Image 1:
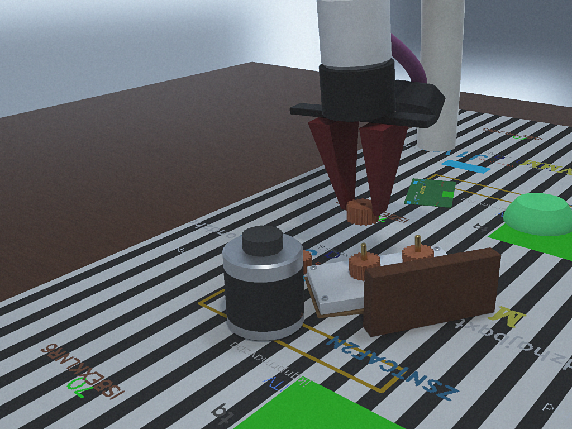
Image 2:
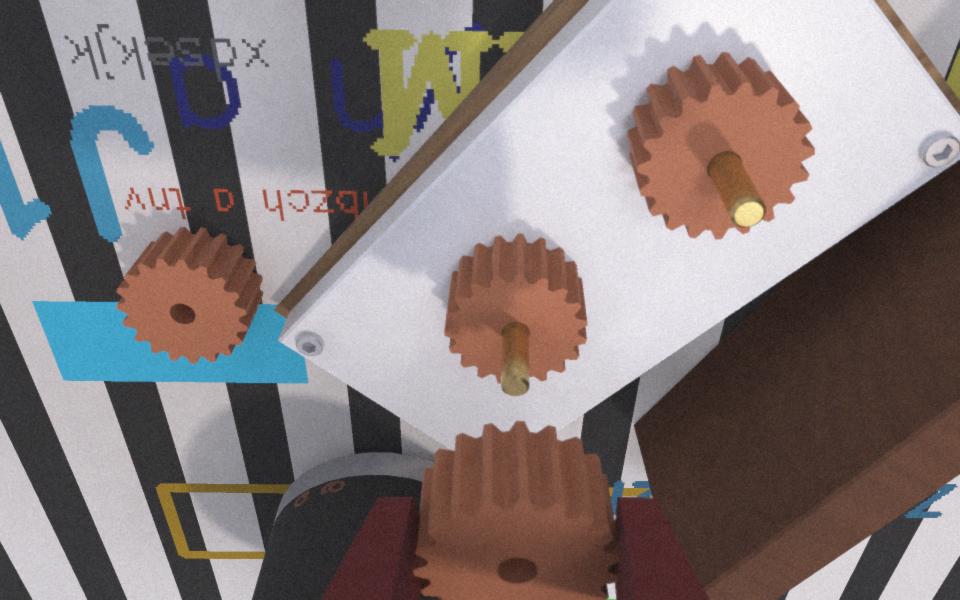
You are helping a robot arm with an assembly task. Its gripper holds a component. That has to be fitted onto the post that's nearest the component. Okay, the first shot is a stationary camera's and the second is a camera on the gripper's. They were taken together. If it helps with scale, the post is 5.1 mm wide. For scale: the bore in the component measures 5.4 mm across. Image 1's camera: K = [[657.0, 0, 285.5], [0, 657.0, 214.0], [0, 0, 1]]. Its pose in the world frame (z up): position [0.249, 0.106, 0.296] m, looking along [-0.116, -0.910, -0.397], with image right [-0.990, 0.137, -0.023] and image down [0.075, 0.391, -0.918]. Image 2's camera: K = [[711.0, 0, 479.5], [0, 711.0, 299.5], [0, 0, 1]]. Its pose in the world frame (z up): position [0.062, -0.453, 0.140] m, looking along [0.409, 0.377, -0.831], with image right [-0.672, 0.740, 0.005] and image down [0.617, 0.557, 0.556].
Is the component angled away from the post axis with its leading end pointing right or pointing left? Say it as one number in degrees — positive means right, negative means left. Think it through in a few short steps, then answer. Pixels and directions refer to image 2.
Leading end at (514, 490)
10 mm back along its center line: (516, 545)
If it were straight, that would be at (513, 549)
The difference has a component of 2.5 px right
At about 7.27 px/mm, that's 2.5 / 7.27 = 0.3 mm
Its rear end leans asin(0.3 / 10) = 2° that way, so its leading end points left
Answer: -2
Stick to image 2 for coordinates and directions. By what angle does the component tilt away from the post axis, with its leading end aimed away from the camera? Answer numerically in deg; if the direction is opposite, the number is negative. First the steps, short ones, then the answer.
Leading end at (514, 490)
10 mm back along its center line: (516, 545)
If it were straight, that would be at (513, 549)
The difference has a component of 3.1 px towards the camera
At about 4.29 px/mm, that's 3.1 / 4.29 = 0.7 mm
Its rear end leans asin(0.7 / 10) = 4° that way, so its leading end points away from the camera
Answer: +4
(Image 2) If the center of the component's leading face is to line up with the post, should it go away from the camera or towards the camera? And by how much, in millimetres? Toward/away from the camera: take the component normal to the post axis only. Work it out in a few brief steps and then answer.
Image 2: leading end at (514, 490), post at (515, 388)
Image 1: leading end at (362, 219), post at (363, 243)
Let g be the gap along the axis, d the offset away from image 2's camera, and s the offset to the right in image 2
s ≈ 0.0 mm
In image 2 it looks 15.1 mm out along the axis: 0.69 g + 0.72 d = 15.1
In image 1 it looks 20.7 mm out along the axis: 0.89 g - 0.38 d - 0.25 s = 20.7
Solving: g = 22.9 mm, d = -0.9 mm
Answer: away, 0.9 mm
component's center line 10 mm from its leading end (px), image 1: (363, 208)
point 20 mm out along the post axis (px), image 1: (362, 222)
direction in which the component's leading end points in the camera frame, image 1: [0.02, 0.93, 0.37]
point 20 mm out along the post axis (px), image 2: (514, 479)
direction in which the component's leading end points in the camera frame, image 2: [0.01, -0.54, 0.84]
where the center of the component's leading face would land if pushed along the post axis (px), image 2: (515, 384)
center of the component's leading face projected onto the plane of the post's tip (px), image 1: (364, 243)
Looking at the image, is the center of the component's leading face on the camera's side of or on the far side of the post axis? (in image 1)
far side
